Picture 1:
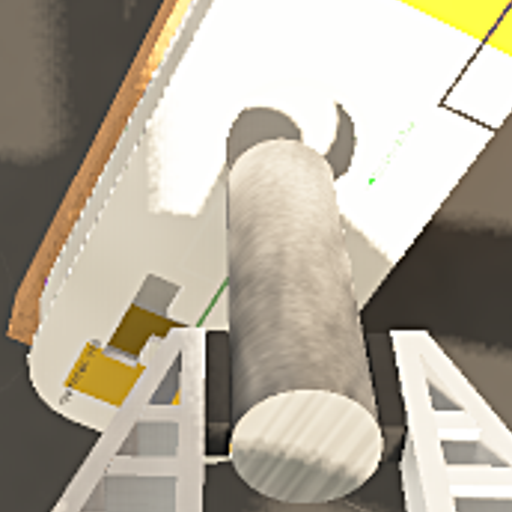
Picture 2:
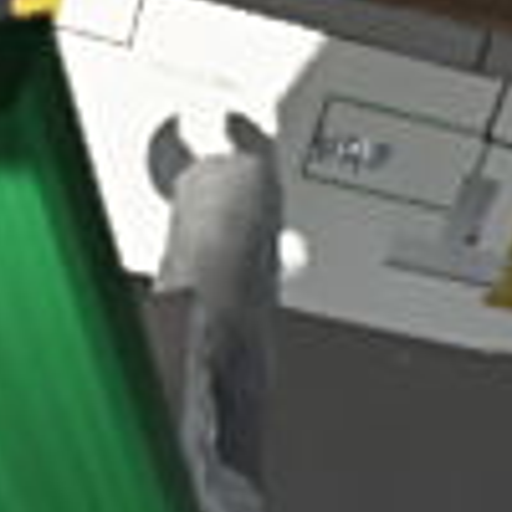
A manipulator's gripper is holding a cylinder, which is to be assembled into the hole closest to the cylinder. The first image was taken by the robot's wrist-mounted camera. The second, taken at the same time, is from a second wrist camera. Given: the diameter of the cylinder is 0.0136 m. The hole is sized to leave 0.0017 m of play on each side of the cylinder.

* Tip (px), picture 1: [279, 187]
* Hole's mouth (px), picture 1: [290, 150]
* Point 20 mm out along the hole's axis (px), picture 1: [302, 228]
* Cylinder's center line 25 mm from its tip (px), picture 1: [290, 292]
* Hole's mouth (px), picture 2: [210, 167]
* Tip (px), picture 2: [229, 198]
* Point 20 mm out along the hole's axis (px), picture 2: [197, 256]
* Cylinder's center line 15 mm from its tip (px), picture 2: [219, 270]
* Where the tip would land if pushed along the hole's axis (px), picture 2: [232, 175]
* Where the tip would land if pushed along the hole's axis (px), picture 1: [277, 167]

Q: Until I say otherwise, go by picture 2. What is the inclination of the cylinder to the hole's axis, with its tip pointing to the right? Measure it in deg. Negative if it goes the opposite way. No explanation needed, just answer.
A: 1

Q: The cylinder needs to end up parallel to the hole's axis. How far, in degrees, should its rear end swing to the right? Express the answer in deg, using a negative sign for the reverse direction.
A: 1

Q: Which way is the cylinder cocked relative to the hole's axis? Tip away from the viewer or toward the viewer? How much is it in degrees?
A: 1° toward

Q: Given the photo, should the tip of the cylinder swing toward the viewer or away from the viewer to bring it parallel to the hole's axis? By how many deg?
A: 1° away

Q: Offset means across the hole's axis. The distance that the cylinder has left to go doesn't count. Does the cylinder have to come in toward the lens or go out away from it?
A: in

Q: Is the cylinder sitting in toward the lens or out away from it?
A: out
